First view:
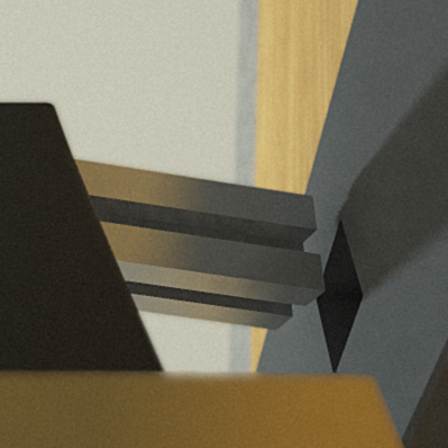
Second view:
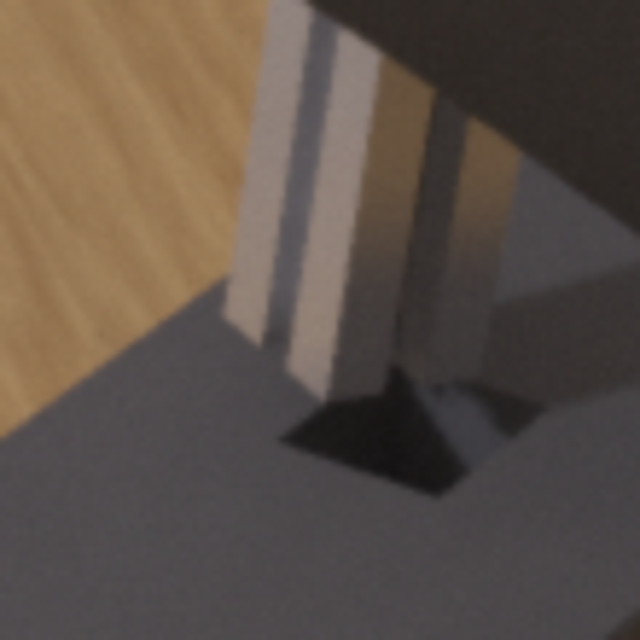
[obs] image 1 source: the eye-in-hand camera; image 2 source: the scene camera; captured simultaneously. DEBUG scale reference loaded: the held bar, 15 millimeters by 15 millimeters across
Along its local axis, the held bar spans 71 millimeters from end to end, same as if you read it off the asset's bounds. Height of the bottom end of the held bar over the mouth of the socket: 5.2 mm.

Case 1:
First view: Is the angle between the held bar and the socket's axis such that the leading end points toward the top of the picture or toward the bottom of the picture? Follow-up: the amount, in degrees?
3.3° down

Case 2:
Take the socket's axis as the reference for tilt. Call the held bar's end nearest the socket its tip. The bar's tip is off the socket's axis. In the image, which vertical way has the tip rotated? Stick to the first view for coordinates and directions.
Down

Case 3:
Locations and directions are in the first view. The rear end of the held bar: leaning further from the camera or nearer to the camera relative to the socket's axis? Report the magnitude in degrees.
12.6° nearer

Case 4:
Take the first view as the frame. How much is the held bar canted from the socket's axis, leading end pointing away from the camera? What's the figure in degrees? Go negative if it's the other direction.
12.6

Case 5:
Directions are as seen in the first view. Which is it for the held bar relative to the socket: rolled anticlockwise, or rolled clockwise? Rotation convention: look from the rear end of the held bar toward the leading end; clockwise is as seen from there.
clockwise

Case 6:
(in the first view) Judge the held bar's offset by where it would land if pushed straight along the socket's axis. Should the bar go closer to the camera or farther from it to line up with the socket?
Closer

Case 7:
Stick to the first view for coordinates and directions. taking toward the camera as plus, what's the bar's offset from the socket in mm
-4.2 mm

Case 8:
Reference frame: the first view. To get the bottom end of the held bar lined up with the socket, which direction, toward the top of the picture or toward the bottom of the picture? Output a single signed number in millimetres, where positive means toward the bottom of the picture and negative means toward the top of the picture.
4.2
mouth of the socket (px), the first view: [337, 296]
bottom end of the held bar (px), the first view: [293, 264]
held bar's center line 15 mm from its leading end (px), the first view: [196, 250]
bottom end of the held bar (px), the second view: [352, 346]
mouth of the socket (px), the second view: [414, 424]
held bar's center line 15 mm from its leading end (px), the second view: [379, 178]
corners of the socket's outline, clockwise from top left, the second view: [275, 441], [390, 352], [551, 407], [438, 499]
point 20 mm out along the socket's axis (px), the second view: [399, 207]
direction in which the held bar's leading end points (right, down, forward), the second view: [-0.22, 0.80, 0.55]
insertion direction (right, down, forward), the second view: [-0.02, 0.76, 0.65]
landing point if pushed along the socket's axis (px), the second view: [356, 402]
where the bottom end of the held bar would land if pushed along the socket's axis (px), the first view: [330, 267]
